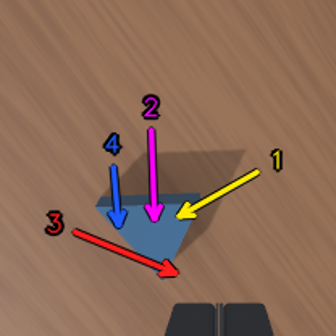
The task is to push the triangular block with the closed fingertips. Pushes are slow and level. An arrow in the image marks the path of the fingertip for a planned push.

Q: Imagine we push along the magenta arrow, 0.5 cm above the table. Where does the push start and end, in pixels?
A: From (151, 129) to (154, 219)

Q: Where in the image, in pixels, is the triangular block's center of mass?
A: (154, 225)

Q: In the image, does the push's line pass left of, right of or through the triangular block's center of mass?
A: Through it

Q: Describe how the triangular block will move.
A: It slides along with almost no turn.
